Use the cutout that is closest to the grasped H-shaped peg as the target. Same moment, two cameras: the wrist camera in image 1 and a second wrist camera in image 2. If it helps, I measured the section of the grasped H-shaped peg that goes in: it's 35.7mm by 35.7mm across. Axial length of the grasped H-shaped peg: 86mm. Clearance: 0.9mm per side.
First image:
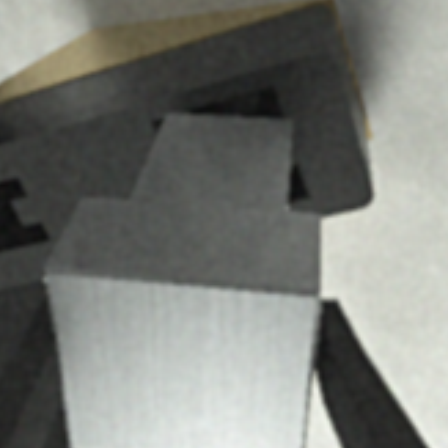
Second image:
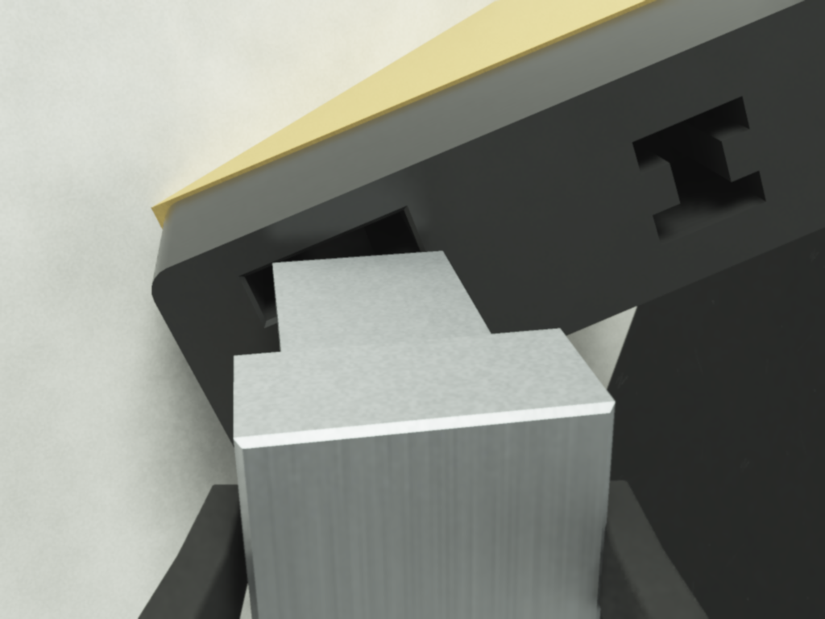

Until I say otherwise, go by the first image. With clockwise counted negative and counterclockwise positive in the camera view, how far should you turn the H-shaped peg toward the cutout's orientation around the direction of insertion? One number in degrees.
+20°
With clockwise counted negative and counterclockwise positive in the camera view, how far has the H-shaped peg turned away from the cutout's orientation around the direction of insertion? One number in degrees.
-20°
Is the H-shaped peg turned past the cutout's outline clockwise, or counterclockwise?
clockwise
